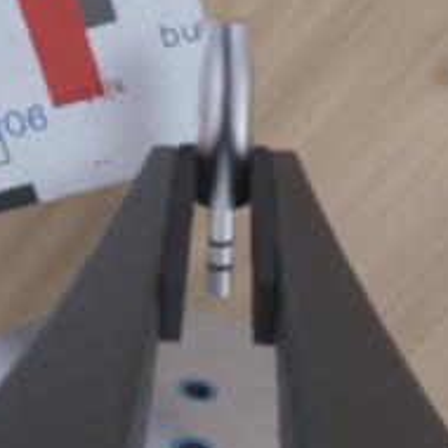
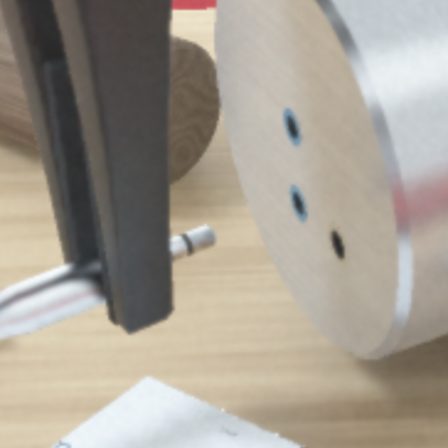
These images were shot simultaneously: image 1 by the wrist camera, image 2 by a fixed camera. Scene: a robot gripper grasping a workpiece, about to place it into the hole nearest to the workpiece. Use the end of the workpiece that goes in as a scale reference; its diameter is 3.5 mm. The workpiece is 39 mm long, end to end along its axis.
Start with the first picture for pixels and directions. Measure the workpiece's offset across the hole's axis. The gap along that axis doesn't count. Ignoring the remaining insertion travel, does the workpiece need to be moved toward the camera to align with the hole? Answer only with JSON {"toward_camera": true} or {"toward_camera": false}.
{"toward_camera": true}
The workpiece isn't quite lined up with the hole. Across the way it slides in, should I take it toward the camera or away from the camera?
toward
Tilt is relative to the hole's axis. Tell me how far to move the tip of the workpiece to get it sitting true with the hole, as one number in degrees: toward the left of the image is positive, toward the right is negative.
7°
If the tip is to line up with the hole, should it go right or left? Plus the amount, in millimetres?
0.6 mm left
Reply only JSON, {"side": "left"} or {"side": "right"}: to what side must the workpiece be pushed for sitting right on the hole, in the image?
{"side": "left"}
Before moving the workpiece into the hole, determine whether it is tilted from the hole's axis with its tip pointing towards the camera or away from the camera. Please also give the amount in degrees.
1 degree away
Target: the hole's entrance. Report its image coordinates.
[197, 390]
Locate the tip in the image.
[218, 294]
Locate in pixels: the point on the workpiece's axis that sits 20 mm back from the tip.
[224, 157]
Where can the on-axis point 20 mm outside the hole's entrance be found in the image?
[220, 260]
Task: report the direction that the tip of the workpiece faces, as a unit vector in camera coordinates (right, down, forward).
[-0.04, 0.96, 0.27]
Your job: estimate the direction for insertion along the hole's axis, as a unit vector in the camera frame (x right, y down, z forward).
[-0.16, 0.95, 0.27]
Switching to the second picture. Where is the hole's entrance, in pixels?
[298, 203]
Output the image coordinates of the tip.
[212, 234]
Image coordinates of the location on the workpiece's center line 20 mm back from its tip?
[92, 281]
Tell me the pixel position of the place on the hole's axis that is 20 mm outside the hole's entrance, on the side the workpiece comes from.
[178, 241]
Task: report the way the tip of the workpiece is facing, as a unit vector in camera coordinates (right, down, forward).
[0.76, -0.31, 0.57]
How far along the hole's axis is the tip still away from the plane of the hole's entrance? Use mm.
14.4 mm
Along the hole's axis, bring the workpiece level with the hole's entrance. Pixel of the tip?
[297, 207]
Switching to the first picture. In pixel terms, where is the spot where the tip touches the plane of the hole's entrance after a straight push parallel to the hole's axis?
[202, 386]
